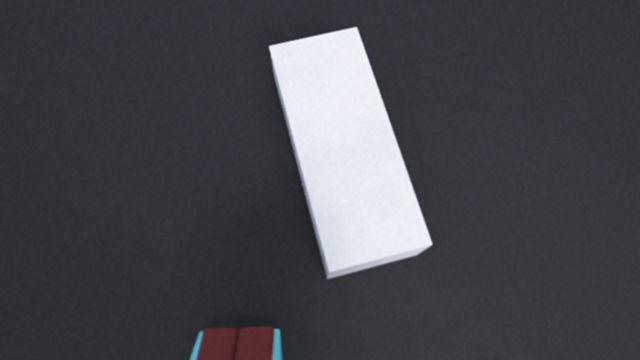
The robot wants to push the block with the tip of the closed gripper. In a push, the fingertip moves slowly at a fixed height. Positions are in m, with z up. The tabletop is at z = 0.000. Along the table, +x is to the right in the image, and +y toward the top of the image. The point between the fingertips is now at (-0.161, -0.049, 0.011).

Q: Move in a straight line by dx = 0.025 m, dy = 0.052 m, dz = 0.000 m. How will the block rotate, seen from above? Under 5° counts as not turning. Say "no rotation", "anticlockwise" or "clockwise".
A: anticlockwise

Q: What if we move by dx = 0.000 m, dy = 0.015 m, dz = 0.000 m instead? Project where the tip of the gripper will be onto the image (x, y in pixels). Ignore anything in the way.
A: (245, 290)
